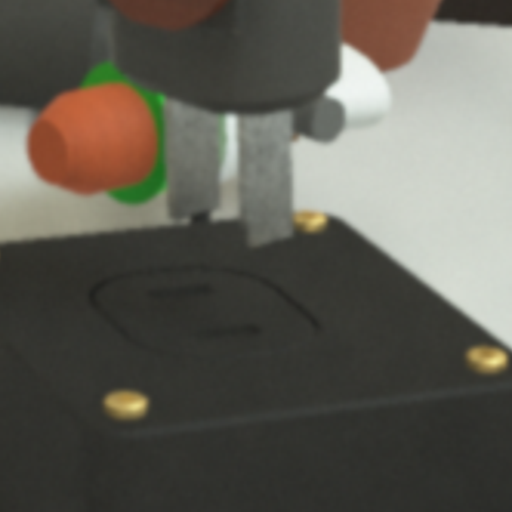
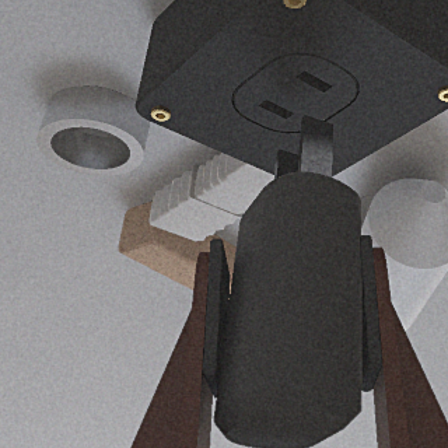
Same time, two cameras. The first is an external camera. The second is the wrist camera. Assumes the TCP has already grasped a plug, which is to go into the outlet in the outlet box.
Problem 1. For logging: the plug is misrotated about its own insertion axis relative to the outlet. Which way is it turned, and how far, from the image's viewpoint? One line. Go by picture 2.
counterclockwise 15.3 degrees

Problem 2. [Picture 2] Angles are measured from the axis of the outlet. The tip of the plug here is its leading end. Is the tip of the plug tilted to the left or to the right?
The tip is tilted to the right.

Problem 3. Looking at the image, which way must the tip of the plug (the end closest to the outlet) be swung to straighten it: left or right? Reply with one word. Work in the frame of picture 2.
left

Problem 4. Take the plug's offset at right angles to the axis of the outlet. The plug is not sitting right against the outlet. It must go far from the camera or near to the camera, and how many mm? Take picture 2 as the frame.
Near to the camera, by 1.7 mm.

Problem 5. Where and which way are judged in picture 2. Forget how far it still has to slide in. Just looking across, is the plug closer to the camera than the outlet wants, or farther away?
farther away

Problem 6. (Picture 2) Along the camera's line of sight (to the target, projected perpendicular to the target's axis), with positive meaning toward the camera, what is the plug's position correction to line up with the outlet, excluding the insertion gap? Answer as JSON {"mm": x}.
{"mm": 1.7}

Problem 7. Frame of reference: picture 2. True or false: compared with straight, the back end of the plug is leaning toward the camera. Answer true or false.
true

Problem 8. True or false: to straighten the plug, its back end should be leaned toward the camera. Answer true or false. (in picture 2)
false

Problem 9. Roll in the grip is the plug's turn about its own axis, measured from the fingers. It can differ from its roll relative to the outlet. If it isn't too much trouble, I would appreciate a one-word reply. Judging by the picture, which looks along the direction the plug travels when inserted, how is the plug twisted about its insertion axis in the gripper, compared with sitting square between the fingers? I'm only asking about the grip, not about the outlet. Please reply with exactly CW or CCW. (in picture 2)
CW

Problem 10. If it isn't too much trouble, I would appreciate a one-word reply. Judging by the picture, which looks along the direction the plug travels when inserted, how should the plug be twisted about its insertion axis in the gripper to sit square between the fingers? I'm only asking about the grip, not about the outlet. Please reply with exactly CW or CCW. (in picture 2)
CCW

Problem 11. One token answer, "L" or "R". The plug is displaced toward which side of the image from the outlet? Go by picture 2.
R

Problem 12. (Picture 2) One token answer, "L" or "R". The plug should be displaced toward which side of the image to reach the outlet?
L

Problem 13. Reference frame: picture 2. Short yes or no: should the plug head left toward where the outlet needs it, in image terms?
Yes
